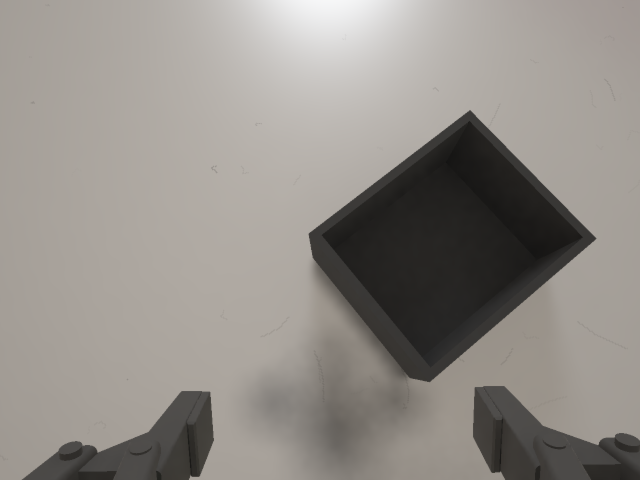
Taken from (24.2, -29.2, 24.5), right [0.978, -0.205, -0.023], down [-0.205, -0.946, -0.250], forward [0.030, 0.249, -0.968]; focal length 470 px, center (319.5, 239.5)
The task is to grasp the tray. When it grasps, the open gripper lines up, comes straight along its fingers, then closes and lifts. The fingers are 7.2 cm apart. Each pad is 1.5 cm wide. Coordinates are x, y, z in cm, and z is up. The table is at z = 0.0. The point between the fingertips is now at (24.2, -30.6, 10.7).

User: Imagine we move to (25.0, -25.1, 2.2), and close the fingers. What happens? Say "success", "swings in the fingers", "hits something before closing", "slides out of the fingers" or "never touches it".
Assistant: success

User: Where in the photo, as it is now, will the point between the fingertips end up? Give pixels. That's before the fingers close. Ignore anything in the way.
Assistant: (328, 271)
